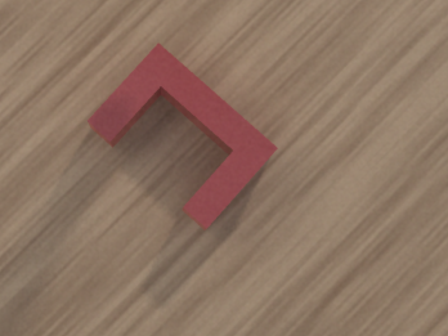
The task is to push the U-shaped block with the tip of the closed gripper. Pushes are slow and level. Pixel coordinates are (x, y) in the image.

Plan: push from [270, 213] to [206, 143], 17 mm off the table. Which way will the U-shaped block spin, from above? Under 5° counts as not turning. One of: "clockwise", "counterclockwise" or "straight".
straight
